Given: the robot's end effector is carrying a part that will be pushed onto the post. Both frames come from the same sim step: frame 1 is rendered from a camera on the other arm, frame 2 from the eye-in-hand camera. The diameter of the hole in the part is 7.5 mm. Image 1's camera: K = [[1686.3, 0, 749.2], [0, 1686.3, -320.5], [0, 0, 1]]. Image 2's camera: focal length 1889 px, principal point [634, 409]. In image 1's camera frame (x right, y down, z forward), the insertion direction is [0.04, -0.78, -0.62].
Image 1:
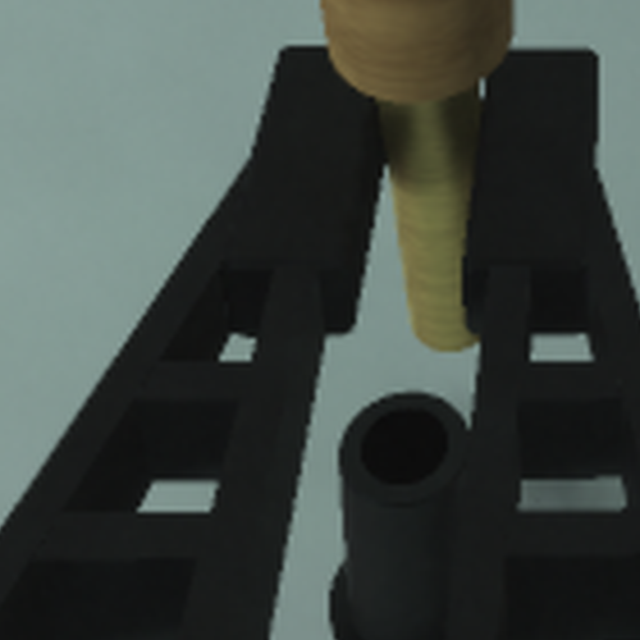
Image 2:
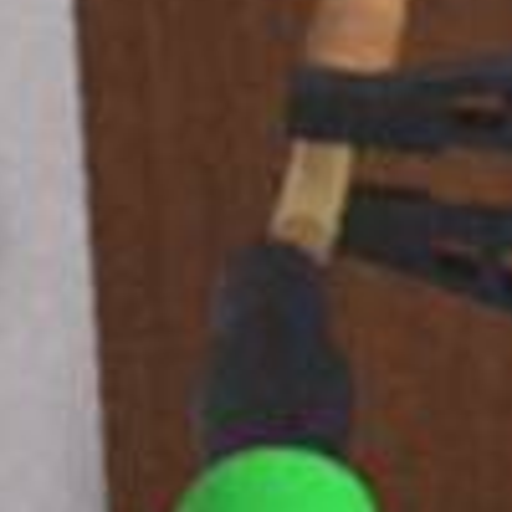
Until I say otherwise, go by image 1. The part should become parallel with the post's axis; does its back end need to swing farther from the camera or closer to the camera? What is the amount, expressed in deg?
farther, 6.7°

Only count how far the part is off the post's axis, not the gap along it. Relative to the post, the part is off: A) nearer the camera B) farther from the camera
B

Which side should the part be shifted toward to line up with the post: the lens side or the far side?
the lens side

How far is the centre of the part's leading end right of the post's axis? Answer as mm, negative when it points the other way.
-5

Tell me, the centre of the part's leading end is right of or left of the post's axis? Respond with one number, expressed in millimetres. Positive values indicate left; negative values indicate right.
+5

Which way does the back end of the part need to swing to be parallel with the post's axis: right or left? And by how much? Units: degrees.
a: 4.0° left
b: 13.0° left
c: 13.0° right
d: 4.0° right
d

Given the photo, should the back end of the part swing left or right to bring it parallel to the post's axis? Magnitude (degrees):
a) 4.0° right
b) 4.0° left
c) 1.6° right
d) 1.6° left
a
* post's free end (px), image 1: [454, 311]
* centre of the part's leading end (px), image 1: [404, 445]
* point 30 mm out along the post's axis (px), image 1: [475, 496]
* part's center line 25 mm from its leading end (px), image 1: [410, 611]
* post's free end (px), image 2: [300, 241]
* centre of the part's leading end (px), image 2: [271, 286]
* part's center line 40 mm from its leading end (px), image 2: [275, 494]
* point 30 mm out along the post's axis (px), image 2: [266, 372]
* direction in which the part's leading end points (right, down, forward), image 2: [-0.17, -0.49, 0.85]
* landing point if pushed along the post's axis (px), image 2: [297, 194]
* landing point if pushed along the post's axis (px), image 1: [381, 301]

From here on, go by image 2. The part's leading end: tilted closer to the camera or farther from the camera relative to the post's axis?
farther

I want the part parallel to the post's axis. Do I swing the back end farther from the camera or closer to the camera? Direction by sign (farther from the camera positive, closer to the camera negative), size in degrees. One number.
+3.4
